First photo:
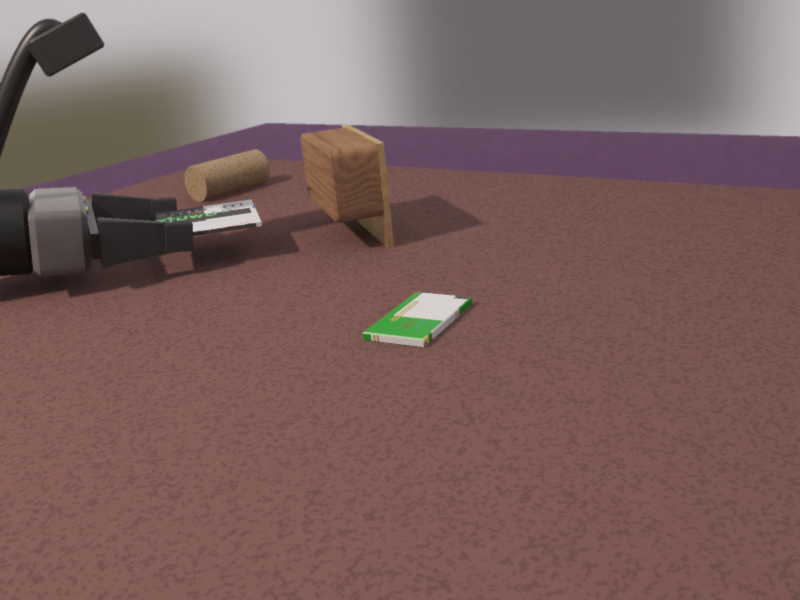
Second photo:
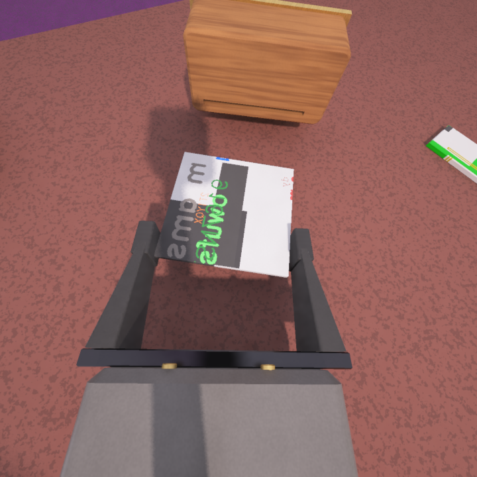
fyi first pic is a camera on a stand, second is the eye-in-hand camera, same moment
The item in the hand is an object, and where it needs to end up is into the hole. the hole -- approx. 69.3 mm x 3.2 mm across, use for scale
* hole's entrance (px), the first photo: x=319, y=197
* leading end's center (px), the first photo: x=256, y=212
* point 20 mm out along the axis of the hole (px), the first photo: x=290, y=201
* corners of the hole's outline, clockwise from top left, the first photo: x=308, y=185, x=330, y=205, x=330, y=210, x=308, y=189
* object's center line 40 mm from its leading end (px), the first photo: x=198, y=220
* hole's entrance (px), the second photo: x=254, y=107
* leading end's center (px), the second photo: x=239, y=161
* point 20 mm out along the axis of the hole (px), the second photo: x=252, y=129
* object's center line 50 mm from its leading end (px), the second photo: x=226, y=234
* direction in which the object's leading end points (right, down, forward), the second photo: [0.14, -0.92, 0.38]
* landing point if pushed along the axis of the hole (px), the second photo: x=244, y=112
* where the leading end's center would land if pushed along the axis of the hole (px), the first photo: x=317, y=201

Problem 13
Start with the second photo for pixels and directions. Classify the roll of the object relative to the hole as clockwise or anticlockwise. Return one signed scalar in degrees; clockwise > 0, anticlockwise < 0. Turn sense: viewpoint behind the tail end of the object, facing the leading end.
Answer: 0

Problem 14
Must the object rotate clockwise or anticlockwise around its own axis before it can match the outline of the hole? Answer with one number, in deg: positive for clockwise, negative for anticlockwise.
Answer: 0

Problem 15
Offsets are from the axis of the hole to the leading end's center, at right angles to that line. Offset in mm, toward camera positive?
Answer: -4.5 mm

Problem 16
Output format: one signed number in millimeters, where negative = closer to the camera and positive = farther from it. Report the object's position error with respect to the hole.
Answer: 4.5

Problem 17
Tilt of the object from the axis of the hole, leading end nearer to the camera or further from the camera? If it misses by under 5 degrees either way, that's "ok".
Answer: ok

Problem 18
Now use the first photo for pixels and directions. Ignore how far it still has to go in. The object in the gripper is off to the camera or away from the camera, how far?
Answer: Away from the camera, 7.5 mm.

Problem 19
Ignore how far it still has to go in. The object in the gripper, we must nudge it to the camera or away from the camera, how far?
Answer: To the camera, 7.5 mm.

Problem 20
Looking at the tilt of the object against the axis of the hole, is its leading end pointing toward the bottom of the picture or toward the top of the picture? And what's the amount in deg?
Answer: down, 1 degree

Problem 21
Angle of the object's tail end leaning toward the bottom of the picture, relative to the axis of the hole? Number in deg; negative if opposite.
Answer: -1
